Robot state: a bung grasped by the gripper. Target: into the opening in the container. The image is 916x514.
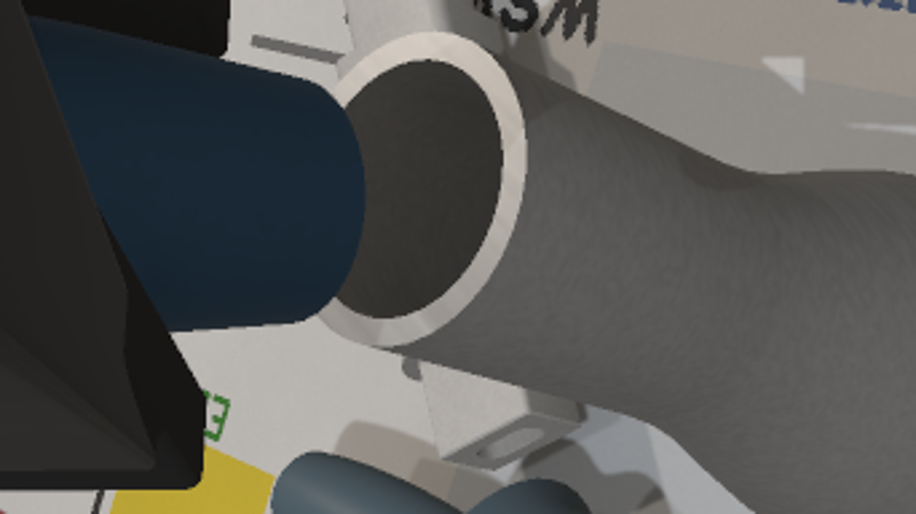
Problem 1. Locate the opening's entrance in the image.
(401, 188)
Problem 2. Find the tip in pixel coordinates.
(286, 201)
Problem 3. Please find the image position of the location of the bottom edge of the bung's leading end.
(267, 319)
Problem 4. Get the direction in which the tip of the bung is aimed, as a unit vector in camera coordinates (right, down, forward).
[0.69, -0.04, 0.72]
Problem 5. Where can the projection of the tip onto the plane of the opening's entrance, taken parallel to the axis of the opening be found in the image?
(436, 252)
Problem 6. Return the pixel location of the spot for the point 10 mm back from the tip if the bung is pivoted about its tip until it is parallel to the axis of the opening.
(145, 153)
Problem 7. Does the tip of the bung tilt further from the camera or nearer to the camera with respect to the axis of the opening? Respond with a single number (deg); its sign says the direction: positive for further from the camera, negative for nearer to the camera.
-3
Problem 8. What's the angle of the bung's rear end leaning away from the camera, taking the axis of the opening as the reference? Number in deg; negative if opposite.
3
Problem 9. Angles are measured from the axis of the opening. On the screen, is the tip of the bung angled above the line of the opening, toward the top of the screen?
Yes
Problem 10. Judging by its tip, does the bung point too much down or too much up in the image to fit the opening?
up
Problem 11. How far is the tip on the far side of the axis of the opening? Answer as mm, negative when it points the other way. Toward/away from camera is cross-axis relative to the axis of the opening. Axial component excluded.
-4.7
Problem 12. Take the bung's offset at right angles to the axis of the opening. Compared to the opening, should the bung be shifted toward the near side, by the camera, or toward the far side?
Toward the far side, 4.7 mm.
